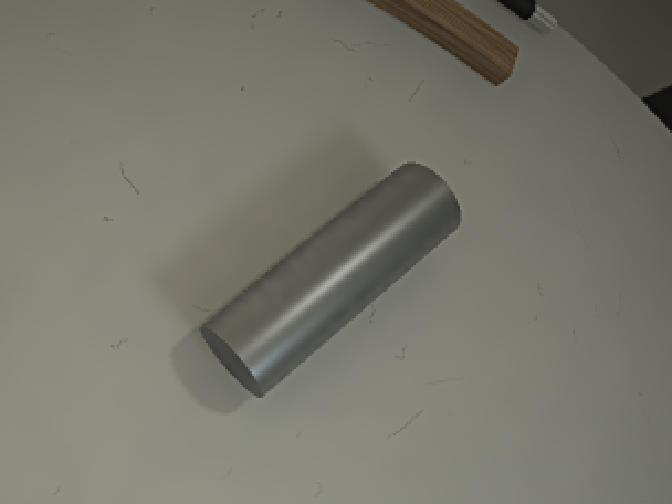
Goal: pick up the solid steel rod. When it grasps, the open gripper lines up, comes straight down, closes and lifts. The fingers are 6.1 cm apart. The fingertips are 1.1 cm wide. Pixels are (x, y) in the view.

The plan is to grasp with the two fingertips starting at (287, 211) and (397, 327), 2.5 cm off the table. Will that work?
No.
